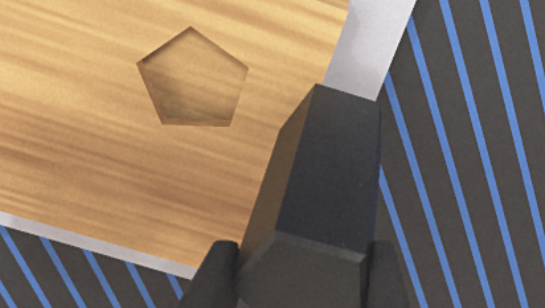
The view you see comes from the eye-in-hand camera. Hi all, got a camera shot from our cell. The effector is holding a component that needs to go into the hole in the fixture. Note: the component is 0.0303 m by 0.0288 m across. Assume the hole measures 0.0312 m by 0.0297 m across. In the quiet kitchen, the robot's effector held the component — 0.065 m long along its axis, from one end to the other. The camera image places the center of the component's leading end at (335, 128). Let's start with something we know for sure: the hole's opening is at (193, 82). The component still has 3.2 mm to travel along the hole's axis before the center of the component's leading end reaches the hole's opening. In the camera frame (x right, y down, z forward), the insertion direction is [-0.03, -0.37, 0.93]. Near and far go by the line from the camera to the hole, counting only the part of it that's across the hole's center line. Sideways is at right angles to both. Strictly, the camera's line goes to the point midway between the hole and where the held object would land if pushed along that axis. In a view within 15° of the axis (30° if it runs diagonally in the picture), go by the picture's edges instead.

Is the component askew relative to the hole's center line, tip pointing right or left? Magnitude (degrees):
right, 1°
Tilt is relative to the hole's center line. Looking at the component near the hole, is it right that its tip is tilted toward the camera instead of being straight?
Yes
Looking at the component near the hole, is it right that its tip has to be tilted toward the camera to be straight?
No
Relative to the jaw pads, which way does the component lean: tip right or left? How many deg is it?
right, 3°
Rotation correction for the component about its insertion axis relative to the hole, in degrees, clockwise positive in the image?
+21
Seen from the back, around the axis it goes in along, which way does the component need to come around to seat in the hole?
Clockwise
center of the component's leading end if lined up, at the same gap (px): (190, 86)
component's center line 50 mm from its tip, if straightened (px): (328, 220)
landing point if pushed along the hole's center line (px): (336, 124)
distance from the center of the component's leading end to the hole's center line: 42 mm
